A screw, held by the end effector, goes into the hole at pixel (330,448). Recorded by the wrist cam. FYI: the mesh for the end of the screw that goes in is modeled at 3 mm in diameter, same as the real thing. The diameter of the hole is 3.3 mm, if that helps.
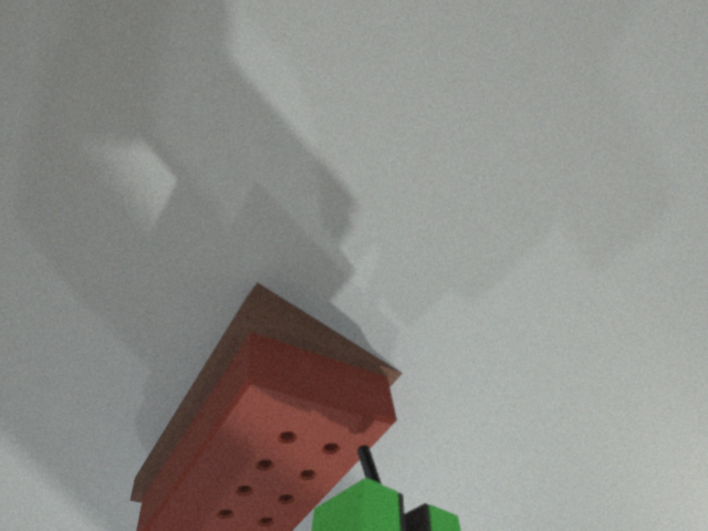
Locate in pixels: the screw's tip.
[363, 448]
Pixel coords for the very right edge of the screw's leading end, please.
[369, 447]
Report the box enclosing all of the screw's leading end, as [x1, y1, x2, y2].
[356, 444, 369, 453]
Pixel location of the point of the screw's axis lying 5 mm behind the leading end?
[369, 467]
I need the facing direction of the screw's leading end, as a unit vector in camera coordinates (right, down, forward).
[-0.25, -0.52, 0.82]
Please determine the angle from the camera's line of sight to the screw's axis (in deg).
53°
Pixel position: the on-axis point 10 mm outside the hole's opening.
[335, 489]
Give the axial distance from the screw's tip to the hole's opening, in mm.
3.2 mm
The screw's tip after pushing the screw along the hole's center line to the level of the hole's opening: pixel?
[361, 436]
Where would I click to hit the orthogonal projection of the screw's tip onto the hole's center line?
[332, 461]
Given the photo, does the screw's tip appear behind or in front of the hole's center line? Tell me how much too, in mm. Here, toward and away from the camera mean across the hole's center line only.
In front, 2.9 mm
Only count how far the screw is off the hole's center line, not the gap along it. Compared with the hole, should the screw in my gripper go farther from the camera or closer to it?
It should go farther from the camera.
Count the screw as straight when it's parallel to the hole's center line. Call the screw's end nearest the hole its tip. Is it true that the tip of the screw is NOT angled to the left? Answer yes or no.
no
